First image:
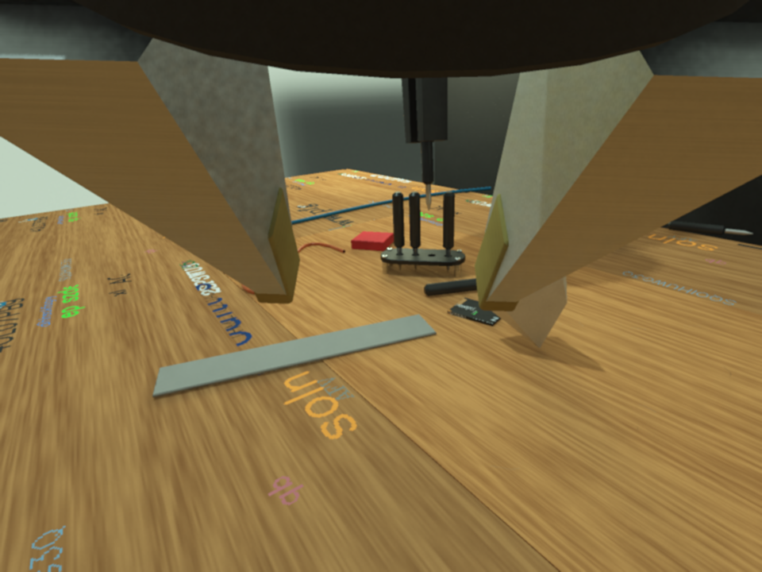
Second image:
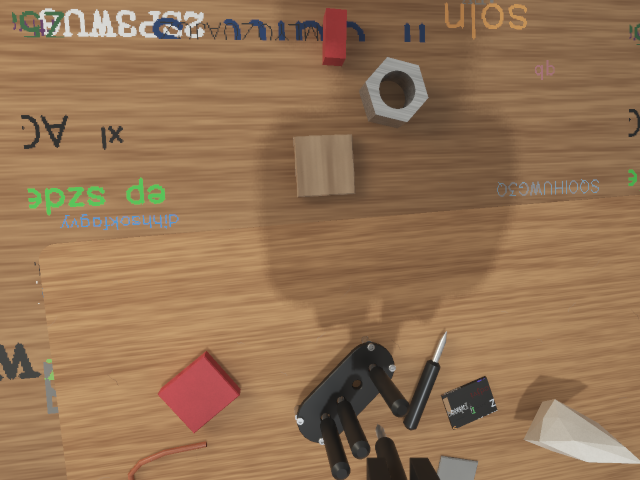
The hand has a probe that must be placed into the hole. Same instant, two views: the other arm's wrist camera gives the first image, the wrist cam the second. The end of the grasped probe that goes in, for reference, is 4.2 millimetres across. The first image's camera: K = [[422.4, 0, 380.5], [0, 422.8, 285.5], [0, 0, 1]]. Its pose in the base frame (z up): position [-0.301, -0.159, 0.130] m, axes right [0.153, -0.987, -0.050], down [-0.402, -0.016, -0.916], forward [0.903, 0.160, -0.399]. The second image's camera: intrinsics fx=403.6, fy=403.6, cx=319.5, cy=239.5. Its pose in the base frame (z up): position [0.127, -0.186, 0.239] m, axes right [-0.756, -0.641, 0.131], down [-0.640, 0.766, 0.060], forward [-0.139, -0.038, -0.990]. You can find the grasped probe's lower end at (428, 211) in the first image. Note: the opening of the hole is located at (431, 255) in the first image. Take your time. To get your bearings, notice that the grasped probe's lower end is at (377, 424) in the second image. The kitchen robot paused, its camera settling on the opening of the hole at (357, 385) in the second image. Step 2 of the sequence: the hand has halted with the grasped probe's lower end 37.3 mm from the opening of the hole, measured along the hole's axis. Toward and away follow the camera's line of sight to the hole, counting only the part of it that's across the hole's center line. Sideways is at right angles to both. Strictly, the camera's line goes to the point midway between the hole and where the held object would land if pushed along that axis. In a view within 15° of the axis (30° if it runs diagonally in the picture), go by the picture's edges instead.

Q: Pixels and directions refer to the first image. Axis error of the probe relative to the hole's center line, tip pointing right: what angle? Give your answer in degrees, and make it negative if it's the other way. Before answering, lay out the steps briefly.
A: Tip at (428, 211)
30 mm back along its center line: (427, 170)
If it were straight, that would be at (428, 170)
The difference has a component of 1.3 px left
At about 1.36 px/mm, that's 1.3 / 1.36 = 1.0 mm
Its back end leans asin(1.0 / 30) = 2° that way, so its tip points right
Answer: 2

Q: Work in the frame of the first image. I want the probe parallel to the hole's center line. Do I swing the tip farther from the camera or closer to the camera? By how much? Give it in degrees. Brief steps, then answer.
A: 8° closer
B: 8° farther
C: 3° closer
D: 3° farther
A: If it were straight, the probe would be seen about 76° from end-on
It's seen about 84° from end-on
Its back end leans 84 - 76 = 8° farther from the camera, so its tip points closer to the camera
Answer: B

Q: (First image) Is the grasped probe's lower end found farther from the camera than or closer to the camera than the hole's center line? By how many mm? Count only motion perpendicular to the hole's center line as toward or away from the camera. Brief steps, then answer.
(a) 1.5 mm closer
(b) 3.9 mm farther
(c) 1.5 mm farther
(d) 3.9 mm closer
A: The first image: tip at (428, 211), hole at (431, 255)
The second image: tip at (377, 424), hole at (357, 385)
Let g be the gap along the axis, d the offset away from the first image's camera, and s the offset to the right in the first image
s ≈ -2.0 mm
In the first image it looks 33.8 mm out along the axis: 0.94 g + 0.34 d = 33.8
In the second image it looks 20.4 mm out along the axis: 0.44 g - 0.81 d - 0.38 s = 20.4
Solving: g = 37.4 mm, d = -3.9 mm
Answer: d

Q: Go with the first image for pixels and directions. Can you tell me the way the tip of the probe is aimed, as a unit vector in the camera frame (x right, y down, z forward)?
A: [0.07, 0.96, 0.26]

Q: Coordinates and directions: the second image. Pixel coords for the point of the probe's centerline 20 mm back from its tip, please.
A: (384, 444)

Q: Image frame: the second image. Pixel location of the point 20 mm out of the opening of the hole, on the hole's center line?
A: (365, 400)

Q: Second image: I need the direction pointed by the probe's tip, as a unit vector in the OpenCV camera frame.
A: [0.00, 0.00, 1.00]

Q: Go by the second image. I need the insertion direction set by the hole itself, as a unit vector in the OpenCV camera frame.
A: [-0.13, -0.06, 0.99]

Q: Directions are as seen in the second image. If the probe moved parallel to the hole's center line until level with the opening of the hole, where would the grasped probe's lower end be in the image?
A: (360, 391)

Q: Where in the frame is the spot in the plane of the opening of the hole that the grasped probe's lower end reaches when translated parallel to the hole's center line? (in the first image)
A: (429, 256)

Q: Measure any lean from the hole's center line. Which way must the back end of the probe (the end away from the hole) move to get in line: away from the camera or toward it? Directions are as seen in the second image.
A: Away from the camera
